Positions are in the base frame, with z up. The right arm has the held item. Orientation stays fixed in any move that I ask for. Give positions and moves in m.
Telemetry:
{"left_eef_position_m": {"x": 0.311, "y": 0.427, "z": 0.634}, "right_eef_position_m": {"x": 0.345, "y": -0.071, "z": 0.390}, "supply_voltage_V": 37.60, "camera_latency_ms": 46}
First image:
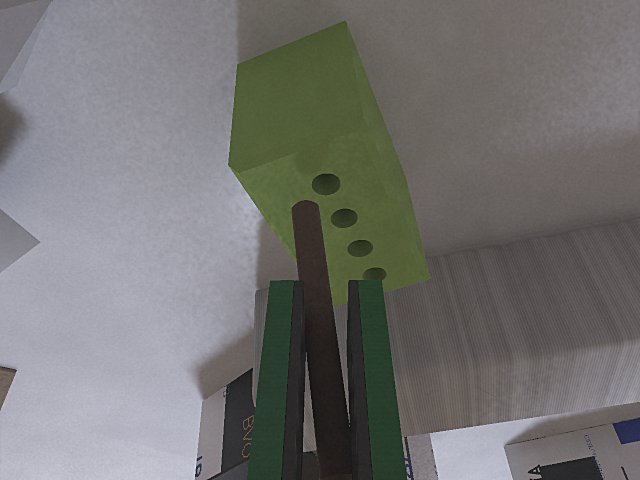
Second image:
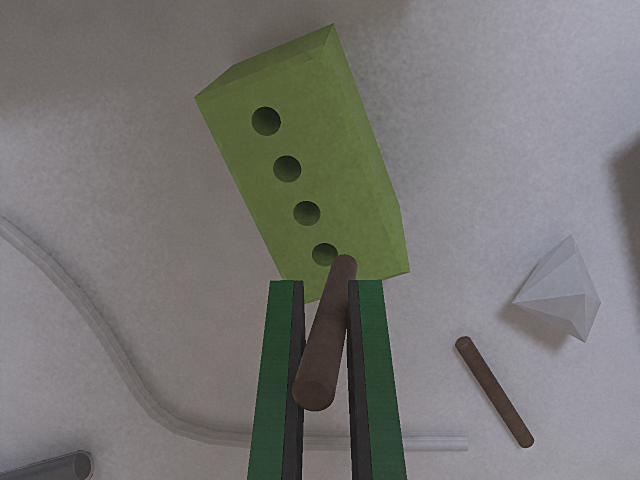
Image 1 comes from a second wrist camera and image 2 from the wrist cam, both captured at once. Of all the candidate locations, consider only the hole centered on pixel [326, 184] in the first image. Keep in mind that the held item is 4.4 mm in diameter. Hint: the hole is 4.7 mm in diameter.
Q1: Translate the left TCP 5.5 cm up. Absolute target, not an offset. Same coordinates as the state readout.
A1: {"x": 0.311, "y": 0.427, "z": 0.689}
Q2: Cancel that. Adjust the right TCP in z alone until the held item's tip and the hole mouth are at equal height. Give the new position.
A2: {"x": 0.345, "y": -0.071, "z": 0.386}
